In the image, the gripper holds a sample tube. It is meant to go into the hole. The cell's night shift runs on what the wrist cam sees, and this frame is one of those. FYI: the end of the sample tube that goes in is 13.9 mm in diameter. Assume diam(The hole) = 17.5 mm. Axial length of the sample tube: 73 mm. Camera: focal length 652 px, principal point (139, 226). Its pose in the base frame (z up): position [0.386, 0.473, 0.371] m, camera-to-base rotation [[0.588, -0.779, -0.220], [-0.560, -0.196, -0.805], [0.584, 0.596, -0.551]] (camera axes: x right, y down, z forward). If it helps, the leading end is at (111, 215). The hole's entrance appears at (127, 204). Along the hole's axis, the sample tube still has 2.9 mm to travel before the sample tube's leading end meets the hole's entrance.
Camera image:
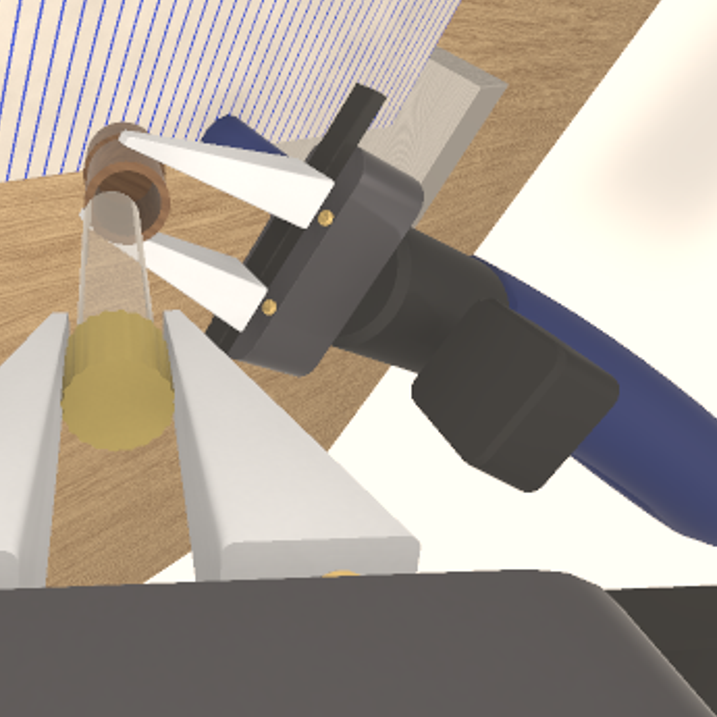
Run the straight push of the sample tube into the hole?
No. Swing the sample tube's tail end 7° to the near side, pivoting on its leading end. Move the sample tube 4 mm right and 2 mm to the near side. Then slide it straight in.
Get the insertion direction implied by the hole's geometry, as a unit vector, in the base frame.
[0.00, -0.69, -0.73]
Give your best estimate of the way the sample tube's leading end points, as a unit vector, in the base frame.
[0.09, -0.62, -0.78]
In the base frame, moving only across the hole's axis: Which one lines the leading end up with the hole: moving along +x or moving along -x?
+x
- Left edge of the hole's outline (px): (93, 205)
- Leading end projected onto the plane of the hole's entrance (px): (111, 212)
